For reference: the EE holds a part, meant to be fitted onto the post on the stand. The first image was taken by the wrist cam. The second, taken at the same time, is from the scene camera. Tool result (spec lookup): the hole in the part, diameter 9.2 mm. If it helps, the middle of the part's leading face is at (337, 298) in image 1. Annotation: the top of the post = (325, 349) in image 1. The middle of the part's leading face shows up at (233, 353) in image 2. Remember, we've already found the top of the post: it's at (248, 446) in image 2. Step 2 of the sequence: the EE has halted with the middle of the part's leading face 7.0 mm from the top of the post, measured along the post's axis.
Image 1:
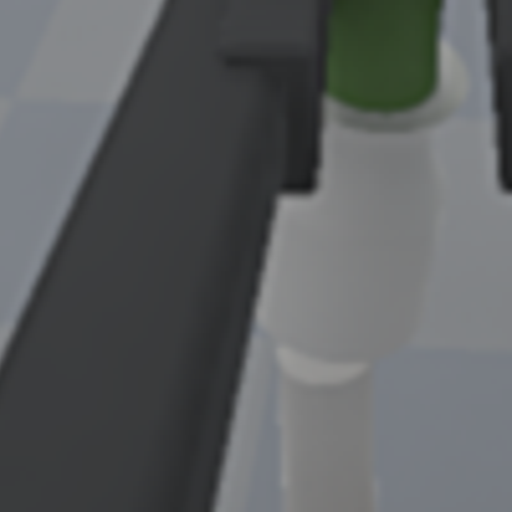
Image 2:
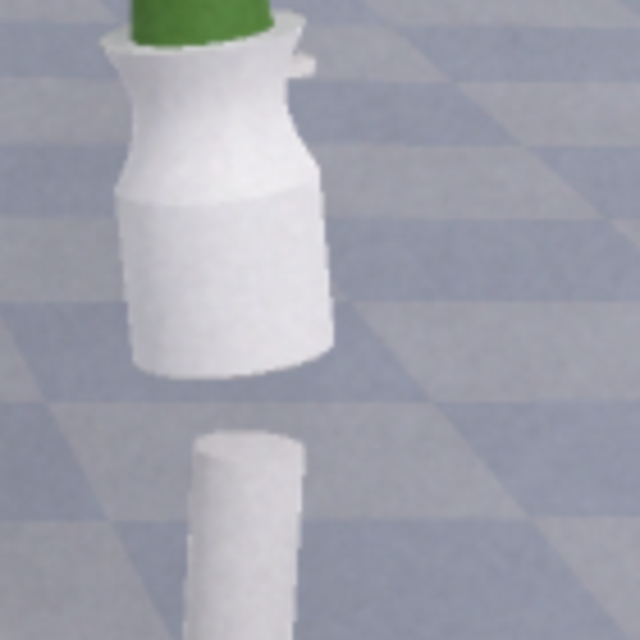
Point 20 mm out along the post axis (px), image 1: (320, 165)
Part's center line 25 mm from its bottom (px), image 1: (375, 66)
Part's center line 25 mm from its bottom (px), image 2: (201, 24)
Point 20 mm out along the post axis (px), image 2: (263, 188)
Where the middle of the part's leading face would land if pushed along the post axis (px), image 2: (228, 442)
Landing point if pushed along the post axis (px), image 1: (338, 360)
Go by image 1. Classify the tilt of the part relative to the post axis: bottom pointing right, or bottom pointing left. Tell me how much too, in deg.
Left, 8.1°
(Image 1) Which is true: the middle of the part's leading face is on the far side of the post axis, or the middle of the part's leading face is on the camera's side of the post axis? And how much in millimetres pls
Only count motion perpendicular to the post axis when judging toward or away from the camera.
Camera's side, 1 mm
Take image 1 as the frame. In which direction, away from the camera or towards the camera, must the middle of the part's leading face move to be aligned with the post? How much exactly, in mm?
Away, 1 mm
